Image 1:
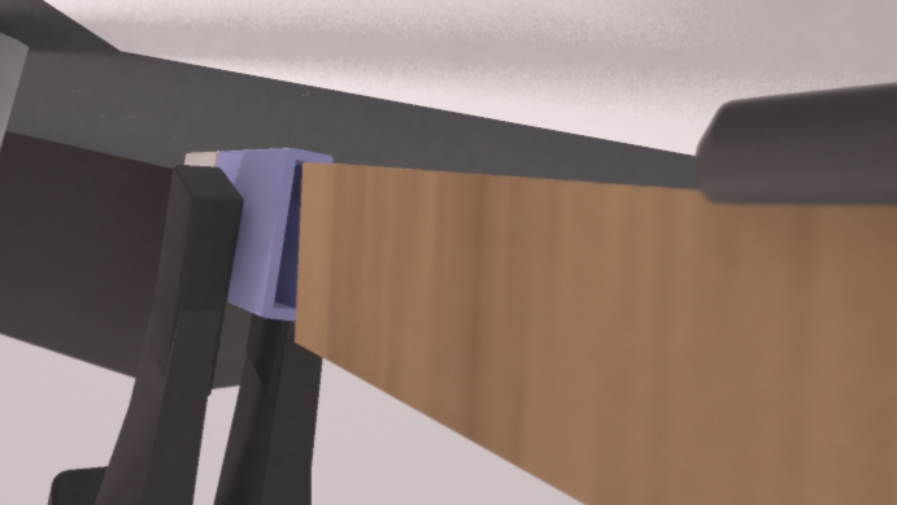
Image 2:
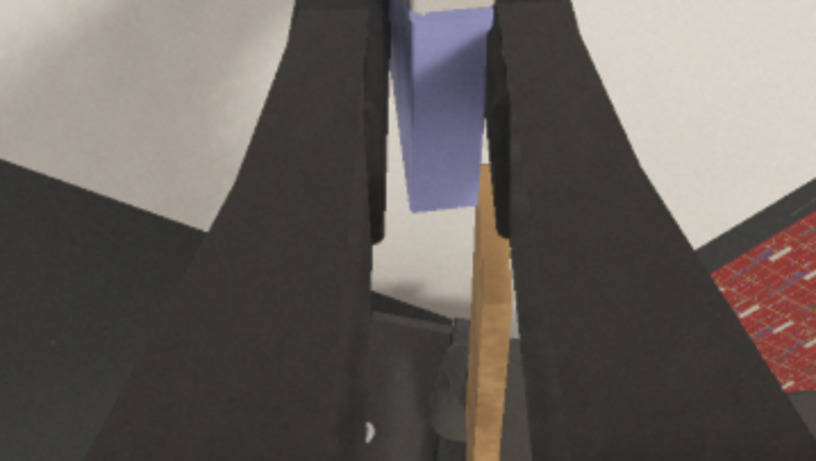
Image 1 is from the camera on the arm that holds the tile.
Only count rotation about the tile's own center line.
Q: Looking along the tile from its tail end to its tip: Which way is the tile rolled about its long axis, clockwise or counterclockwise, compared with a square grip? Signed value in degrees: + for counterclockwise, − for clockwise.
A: -9
